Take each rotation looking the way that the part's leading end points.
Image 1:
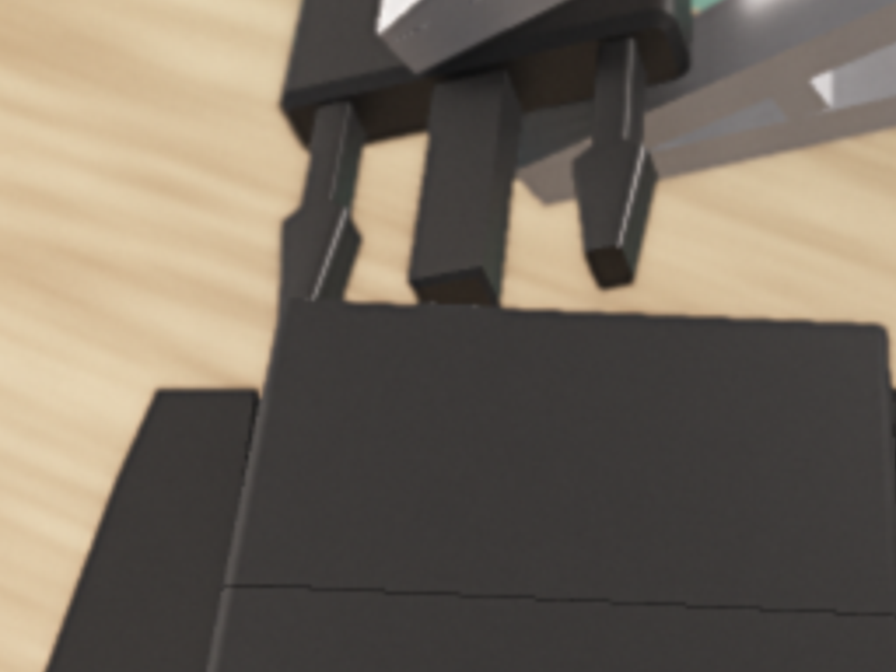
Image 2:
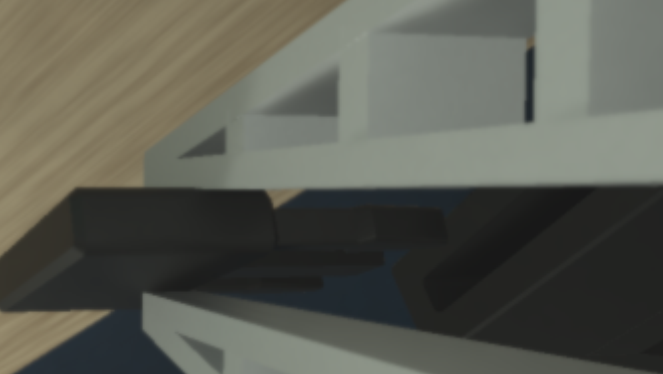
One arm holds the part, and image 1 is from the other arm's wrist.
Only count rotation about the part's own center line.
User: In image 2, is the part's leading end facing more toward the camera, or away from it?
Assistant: Away
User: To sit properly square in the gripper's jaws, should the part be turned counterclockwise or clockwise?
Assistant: Clockwise
